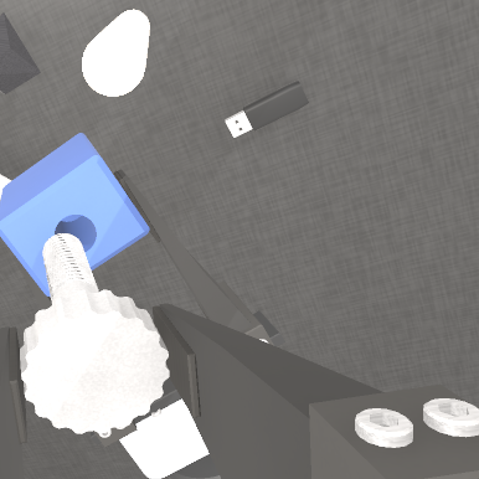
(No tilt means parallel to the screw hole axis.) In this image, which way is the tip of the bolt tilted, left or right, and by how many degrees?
Left, 2 degrees
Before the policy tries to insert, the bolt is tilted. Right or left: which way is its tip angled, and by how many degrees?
Left, 2 degrees
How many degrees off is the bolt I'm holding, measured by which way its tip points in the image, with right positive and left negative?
-2°
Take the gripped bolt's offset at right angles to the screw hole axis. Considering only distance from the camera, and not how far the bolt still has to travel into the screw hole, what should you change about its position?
Move it closer to the camera
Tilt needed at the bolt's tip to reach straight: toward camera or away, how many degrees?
Away, 6°
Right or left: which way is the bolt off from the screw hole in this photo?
It's off to the left.
